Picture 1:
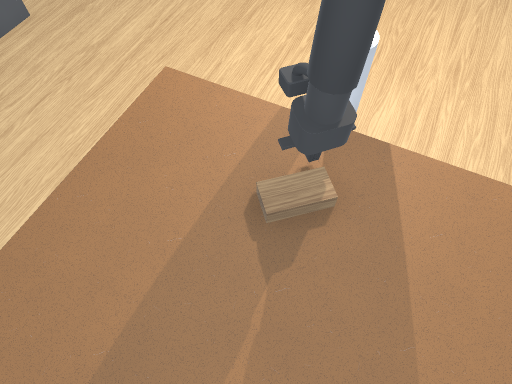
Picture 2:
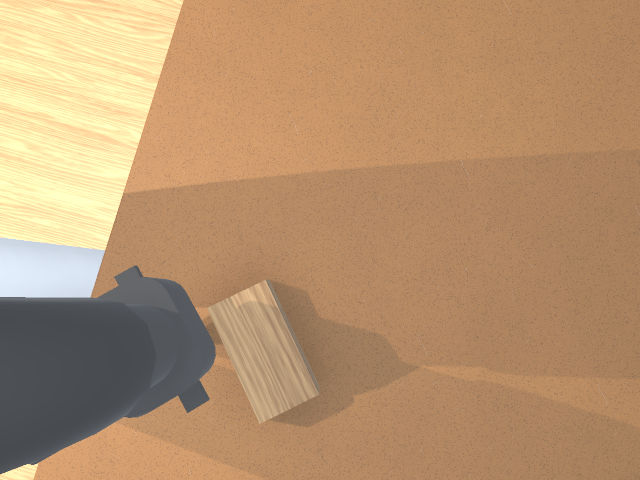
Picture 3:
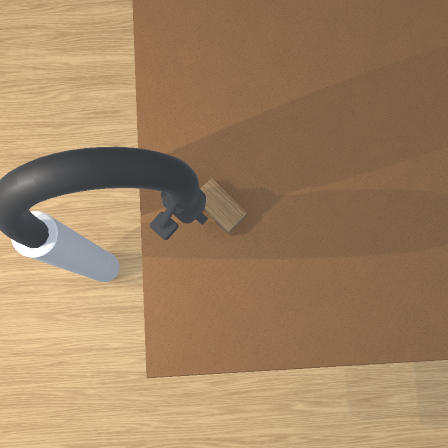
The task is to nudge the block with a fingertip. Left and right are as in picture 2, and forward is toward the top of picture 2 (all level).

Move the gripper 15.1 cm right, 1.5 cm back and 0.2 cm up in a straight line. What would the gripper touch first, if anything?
The block
